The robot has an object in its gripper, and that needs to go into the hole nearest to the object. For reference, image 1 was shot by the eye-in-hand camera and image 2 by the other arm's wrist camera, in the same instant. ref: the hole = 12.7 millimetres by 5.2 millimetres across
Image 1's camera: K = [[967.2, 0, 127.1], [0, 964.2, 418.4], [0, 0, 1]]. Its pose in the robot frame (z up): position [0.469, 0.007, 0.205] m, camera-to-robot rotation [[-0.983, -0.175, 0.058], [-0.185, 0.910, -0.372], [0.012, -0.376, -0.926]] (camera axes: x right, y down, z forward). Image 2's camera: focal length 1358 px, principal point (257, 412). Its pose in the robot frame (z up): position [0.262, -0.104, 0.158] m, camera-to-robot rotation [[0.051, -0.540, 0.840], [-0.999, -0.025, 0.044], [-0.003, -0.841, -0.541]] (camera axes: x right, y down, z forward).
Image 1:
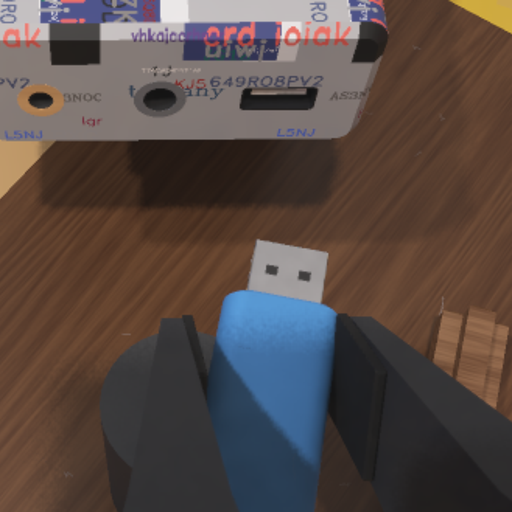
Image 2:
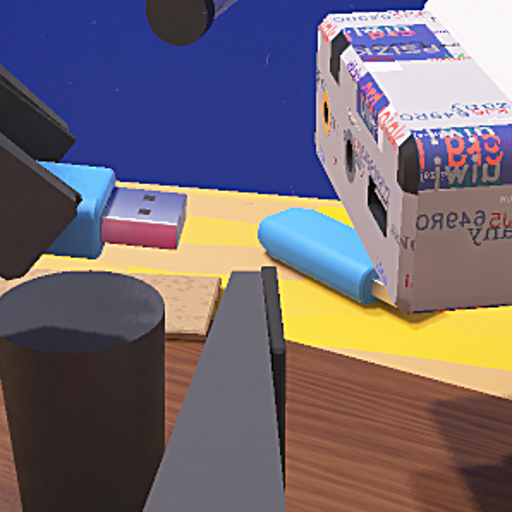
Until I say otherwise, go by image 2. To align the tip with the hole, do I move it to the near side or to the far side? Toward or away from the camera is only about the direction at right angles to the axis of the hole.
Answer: near side

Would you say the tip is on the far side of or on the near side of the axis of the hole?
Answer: far side

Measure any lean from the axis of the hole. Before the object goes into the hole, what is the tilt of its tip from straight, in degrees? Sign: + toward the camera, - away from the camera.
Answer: +10°

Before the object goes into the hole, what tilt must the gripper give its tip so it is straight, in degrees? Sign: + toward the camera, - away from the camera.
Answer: -10°

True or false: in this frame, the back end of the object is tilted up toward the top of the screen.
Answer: True

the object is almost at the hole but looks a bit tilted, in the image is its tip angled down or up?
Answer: its tip is angled down.
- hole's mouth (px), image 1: (278, 98)
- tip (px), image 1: (290, 253)
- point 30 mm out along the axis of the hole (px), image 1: (292, 244)
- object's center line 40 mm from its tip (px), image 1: (254, 470)
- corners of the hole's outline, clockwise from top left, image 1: (244, 88), (317, 88), (311, 108), (240, 108)
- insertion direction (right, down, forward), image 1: [-0.02, -0.93, 0.38]
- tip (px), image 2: (182, 221)
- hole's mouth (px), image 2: (377, 205)
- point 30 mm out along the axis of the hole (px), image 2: (190, 218)
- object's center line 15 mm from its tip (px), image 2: (87, 211)
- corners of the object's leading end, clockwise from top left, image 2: (187, 193), (186, 218), (177, 251), (178, 224)
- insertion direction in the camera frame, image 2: [0.99, -0.09, 0.13]
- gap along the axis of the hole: 3.13 cm
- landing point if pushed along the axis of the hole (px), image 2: (376, 208)
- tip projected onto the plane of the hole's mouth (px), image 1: (275, 101)
